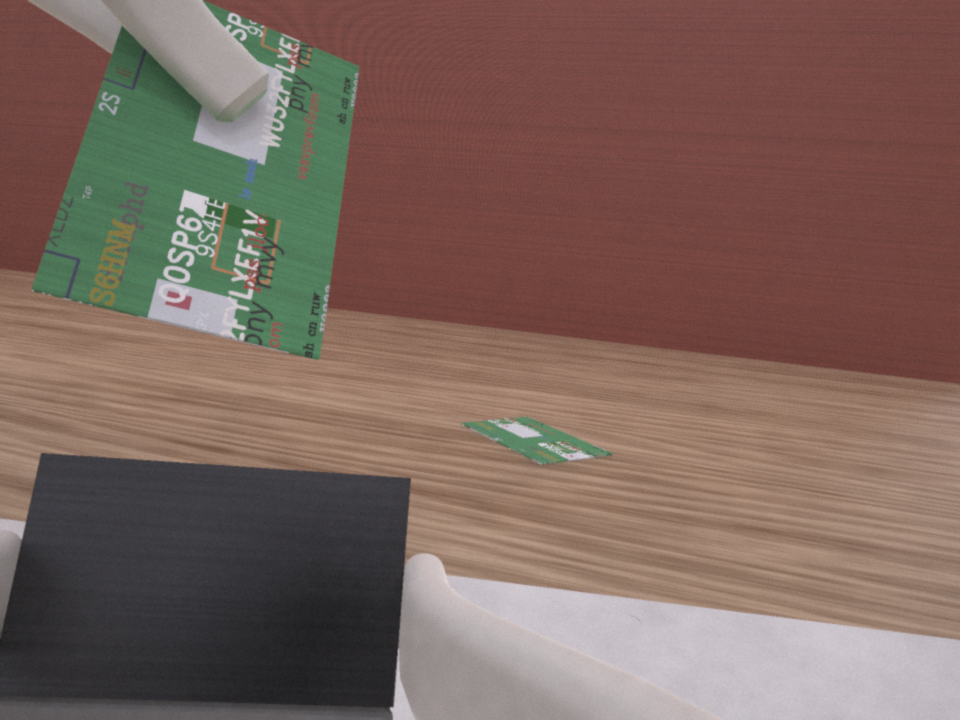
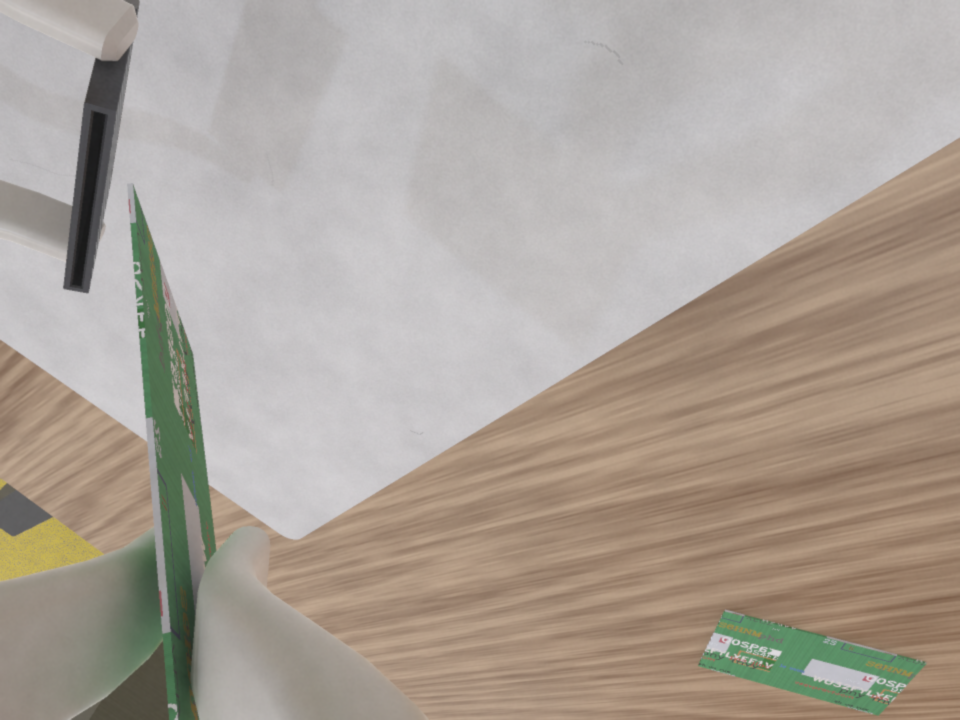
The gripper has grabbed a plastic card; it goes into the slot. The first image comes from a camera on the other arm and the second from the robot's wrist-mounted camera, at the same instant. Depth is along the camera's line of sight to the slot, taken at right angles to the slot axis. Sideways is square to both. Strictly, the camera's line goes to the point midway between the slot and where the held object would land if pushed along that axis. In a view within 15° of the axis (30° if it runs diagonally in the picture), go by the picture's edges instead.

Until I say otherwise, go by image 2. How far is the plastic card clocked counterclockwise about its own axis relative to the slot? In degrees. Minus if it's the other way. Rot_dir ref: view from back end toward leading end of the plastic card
+20.3
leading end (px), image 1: (186, 327)
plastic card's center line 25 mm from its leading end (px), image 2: (176, 391)
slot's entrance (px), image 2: (86, 210)
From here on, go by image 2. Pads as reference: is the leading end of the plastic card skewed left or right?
left
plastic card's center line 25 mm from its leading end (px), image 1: (209, 224)
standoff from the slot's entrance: 28.9 mm
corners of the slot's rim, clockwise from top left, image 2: (93, 113), (105, 116), (81, 287), (71, 285)
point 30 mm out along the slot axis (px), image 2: (63, 317)
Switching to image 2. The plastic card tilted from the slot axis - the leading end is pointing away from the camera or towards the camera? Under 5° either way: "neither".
neither
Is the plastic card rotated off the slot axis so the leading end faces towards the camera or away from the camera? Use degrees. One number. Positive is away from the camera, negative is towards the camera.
-0.2
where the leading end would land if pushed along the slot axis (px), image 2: (178, 179)
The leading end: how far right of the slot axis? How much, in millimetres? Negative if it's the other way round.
+16.7
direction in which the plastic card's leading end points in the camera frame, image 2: [-0.28, -0.84, 0.47]
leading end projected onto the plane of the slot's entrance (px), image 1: (160, 475)
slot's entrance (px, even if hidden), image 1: (233, 468)
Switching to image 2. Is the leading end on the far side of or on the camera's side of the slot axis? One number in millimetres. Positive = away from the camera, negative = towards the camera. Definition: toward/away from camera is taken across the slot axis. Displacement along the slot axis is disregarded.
-15.8
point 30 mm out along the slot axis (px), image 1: (258, 300)
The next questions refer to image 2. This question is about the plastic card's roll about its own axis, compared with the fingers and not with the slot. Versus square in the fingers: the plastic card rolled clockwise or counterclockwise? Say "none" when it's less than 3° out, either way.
none
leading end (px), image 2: (165, 281)
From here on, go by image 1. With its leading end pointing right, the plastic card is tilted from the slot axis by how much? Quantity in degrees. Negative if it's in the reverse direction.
-2.3
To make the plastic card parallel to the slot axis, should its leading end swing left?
no
